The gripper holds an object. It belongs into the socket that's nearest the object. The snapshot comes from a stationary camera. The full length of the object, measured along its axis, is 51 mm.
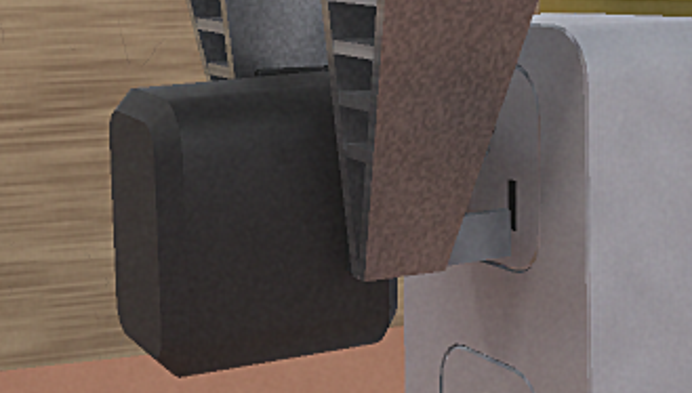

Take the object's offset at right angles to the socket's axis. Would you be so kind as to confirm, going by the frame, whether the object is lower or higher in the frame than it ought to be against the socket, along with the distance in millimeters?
Lower, 3.3 mm
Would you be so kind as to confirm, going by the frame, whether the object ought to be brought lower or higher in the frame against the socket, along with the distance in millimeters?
Higher, 3.3 mm
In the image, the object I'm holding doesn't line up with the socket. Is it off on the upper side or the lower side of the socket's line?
lower
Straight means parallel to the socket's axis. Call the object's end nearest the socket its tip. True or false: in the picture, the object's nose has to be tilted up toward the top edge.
False
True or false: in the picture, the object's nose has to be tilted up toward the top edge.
False
